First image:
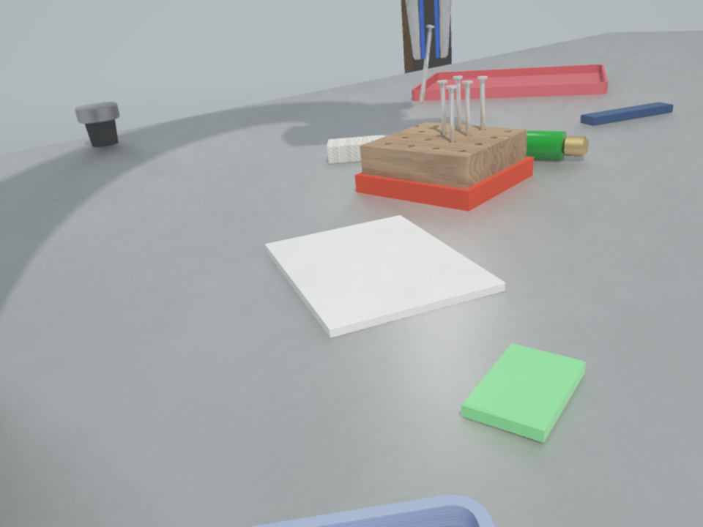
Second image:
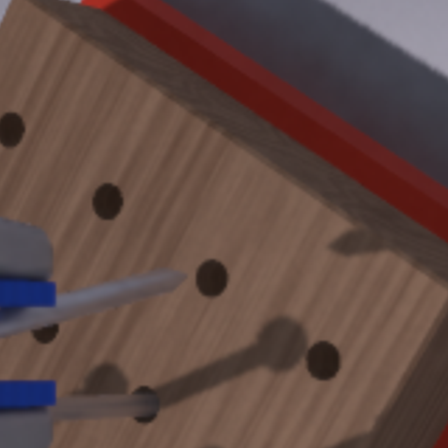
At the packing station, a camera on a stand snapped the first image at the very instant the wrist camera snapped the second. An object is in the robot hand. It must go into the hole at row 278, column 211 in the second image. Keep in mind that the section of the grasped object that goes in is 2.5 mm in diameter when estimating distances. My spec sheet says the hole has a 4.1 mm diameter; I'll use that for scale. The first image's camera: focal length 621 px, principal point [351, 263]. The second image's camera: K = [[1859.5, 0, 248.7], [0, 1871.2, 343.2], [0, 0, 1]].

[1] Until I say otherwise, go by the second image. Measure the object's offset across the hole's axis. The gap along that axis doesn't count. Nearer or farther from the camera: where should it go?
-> farther
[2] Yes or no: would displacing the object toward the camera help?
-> No
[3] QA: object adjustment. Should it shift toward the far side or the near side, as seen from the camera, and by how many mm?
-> Far side, 6 mm
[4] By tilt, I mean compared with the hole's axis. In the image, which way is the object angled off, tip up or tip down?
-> Tip up
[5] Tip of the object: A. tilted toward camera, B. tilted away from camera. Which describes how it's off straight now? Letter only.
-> B
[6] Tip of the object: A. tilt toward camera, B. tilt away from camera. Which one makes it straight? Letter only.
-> A
